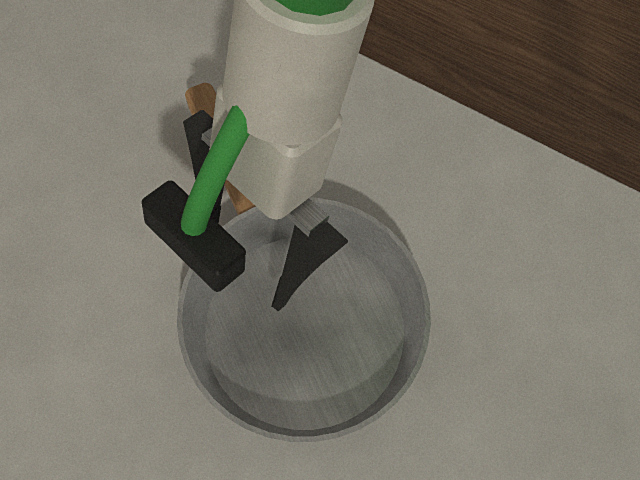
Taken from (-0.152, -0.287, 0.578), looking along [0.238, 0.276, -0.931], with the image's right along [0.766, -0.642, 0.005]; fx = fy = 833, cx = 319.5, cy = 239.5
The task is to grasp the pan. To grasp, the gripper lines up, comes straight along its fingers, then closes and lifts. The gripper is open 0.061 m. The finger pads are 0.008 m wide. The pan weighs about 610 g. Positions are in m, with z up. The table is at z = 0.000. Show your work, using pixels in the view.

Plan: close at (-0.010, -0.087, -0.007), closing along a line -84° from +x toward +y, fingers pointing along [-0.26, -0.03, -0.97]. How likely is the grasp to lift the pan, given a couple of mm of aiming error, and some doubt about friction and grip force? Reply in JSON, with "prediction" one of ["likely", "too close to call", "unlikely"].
Open fingertips: (261, 194) and (318, 246)
Their height above the table: -0.007 m
Way in: a finger hits the pan at (336, 204).
Answer: {"prediction": "unlikely"}
